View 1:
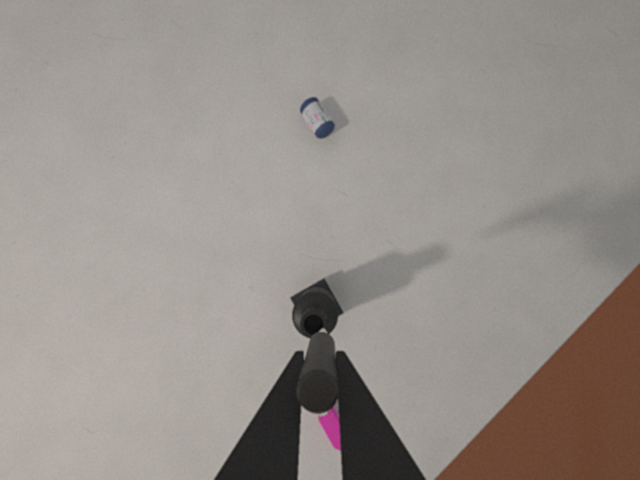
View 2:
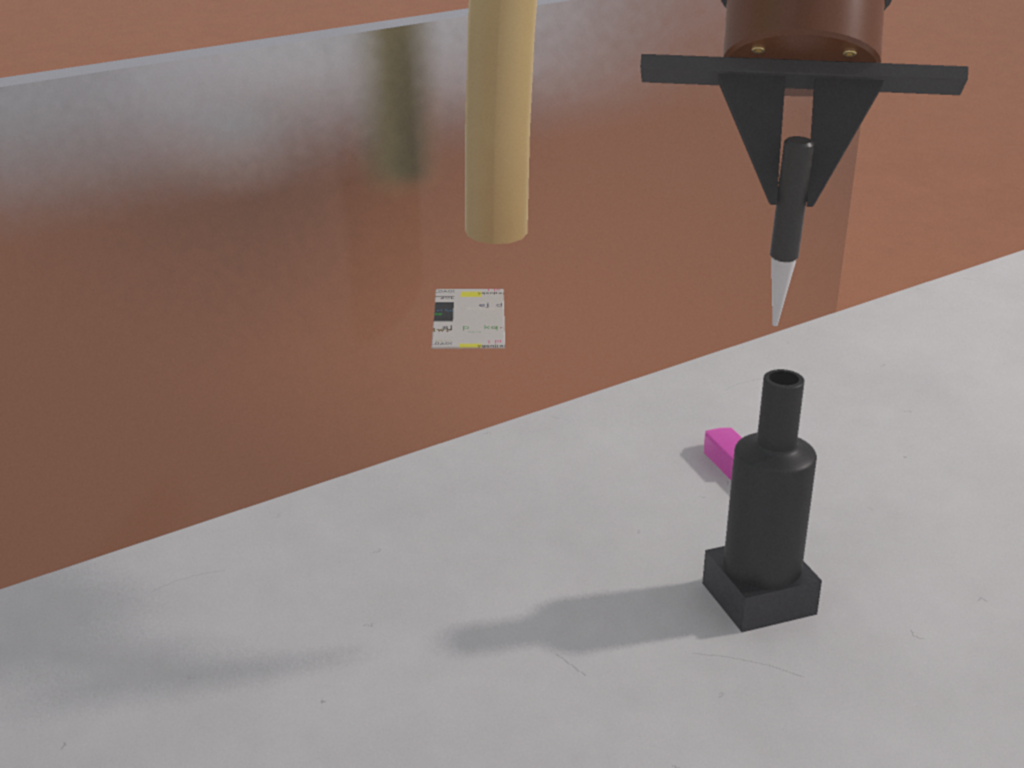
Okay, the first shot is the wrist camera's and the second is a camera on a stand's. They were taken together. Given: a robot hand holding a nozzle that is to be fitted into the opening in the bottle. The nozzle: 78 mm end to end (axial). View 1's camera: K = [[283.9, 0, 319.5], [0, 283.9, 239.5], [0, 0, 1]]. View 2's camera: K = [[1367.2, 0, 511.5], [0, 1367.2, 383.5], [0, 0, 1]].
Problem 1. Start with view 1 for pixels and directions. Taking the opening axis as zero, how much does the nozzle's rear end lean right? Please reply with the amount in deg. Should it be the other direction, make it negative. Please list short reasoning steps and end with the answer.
Tip at (323, 330)
50 mm back along its center line: (320, 359)
If it were straight, that would be at (323, 359)
The difference has a component of 2.8 px left
At about 2.79 px/mm, that's 2.8 / 2.79 = 1.0 mm
Its rear end leans asin(1.0 / 50) = 1° that way, so its tip points right
=> -1
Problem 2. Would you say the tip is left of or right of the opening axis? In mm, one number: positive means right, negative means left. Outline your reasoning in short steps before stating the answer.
Tip at (323, 330), opening at (313, 324)
Gap along the axis ≈ 24.7 mm
Pushed straight in, it lands at (323, 321)
Its miss has a component of 9.8 px right
Scale that way ≈ 1.61 px/mm
Offset = 9.8 / 1.61 = 6.1 mm
=> 6.1
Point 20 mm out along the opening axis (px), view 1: (312, 331)
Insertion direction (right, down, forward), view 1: [0.01, 0.10, 0.99]
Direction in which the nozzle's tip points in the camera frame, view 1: [0.03, 0.10, 0.99]
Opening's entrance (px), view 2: (784, 378)
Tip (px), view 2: (775, 325)
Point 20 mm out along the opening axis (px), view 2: (789, 334)
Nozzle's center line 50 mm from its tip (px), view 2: (790, 208)
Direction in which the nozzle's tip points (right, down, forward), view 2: [-0.03, 0.88, 0.48]
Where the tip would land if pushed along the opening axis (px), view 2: (769, 378)
